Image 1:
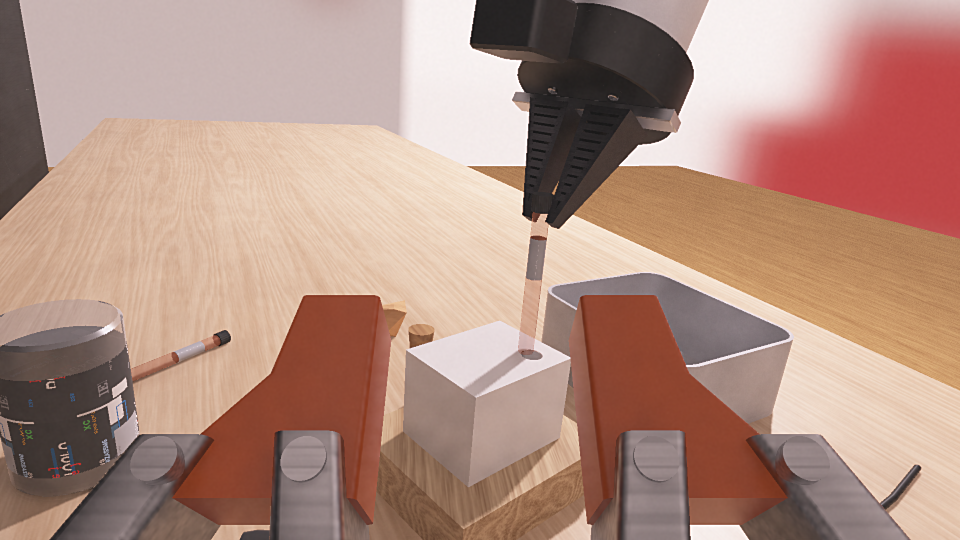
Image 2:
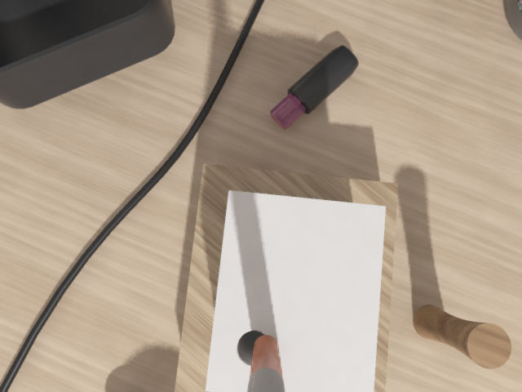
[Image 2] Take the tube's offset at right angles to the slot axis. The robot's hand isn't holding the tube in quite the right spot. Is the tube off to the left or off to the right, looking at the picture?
It's off to the right.

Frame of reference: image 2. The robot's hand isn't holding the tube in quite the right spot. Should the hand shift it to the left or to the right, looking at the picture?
It should shift it to the left.

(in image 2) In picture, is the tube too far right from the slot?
Yes
